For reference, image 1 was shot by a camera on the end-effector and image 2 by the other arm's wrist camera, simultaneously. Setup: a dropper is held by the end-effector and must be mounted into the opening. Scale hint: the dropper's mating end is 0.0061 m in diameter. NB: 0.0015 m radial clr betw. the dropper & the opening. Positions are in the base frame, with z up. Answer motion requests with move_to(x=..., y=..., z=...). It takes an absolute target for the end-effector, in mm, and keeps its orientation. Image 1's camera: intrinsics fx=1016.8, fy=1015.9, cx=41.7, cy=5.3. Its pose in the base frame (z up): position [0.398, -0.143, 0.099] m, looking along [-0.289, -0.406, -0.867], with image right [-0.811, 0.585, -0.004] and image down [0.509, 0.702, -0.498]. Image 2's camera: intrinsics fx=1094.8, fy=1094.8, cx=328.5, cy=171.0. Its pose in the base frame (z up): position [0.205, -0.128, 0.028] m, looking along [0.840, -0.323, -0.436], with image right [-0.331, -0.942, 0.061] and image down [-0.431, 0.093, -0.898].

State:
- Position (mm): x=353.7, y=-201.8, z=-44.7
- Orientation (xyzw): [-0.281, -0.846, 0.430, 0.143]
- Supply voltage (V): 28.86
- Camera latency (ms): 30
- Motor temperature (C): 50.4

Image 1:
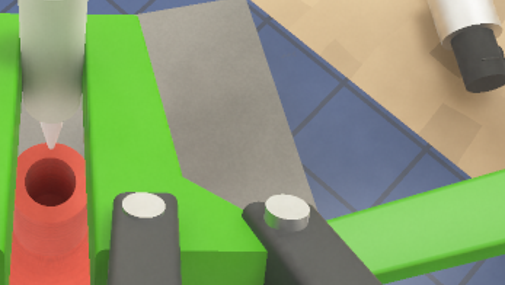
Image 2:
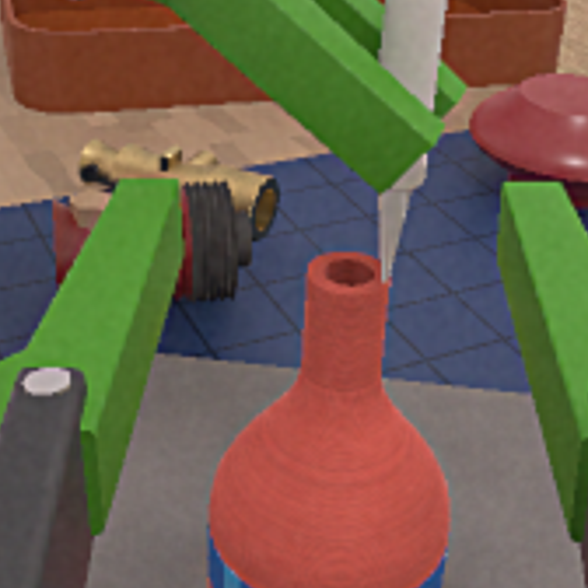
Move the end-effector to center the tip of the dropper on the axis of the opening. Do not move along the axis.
move_to(x=357.8, y=-196.5, z=-44.7)
